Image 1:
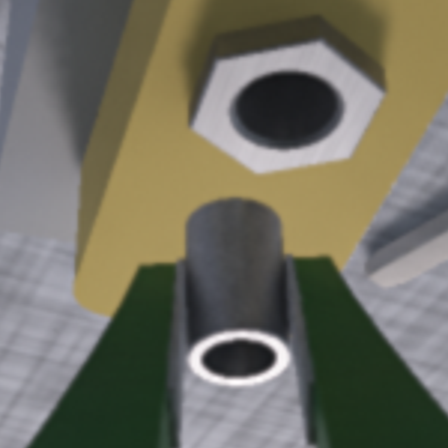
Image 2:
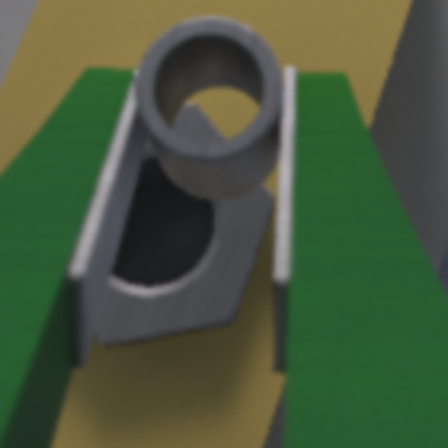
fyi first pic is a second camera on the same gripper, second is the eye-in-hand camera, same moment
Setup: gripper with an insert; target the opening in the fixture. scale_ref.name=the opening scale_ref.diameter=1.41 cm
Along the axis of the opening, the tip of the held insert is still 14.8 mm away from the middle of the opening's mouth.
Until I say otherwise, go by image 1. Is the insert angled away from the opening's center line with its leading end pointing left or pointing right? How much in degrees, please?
1° left

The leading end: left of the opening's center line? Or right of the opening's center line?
left

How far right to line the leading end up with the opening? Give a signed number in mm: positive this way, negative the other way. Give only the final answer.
8

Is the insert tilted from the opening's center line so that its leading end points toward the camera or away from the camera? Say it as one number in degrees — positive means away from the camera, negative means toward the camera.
-1

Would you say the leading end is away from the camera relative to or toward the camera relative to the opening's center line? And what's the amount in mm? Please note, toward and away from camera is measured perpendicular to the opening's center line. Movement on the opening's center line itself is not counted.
7 mm away
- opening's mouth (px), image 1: (286, 111)
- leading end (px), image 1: (233, 228)
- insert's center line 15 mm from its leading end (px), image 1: (237, 320)
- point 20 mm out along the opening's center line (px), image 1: (294, 224)
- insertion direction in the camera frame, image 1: [-0.01, -0.79, 0.62]
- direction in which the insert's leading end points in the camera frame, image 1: [-0.03, -0.80, 0.61]
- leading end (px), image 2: (219, 135)
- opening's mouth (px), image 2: (150, 220)
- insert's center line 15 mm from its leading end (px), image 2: (212, 101)
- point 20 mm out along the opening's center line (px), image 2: (133, 192)
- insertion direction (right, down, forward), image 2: [-0.01, 0.36, 0.93]
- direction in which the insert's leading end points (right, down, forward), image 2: [0.00, 0.37, 0.93]
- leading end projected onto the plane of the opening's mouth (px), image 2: (224, 160)
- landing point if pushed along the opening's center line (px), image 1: (230, 146)
